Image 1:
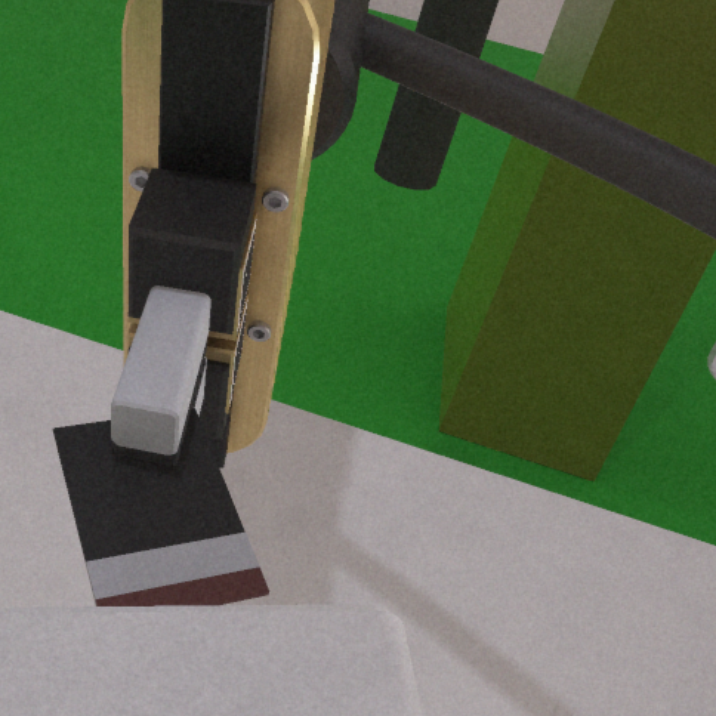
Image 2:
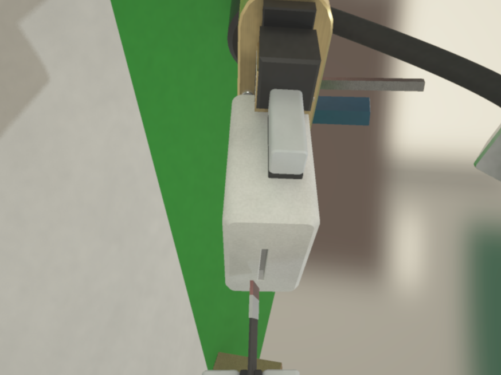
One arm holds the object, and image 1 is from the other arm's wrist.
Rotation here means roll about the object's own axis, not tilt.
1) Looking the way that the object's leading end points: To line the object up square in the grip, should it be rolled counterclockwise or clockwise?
clockwise
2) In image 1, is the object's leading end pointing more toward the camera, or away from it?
toward
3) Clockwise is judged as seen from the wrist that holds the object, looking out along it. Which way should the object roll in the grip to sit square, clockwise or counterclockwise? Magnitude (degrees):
5° clockwise
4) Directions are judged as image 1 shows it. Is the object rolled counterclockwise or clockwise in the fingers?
clockwise
